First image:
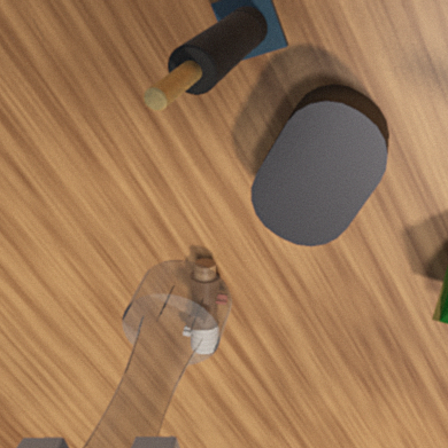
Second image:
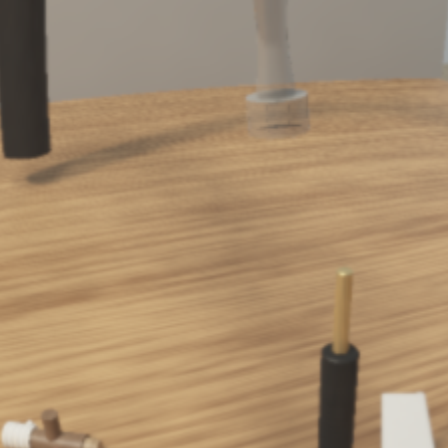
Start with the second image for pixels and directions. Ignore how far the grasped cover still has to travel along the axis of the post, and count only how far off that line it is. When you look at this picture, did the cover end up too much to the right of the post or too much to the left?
left
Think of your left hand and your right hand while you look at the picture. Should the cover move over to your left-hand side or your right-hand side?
It should move over to the right-hand side.
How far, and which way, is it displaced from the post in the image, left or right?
19 mm left
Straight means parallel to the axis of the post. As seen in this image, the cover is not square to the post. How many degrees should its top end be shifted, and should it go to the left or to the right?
6 degrees, to the right
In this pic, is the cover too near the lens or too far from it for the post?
Too near
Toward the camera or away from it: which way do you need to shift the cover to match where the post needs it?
Away
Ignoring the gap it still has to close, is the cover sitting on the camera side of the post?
Yes
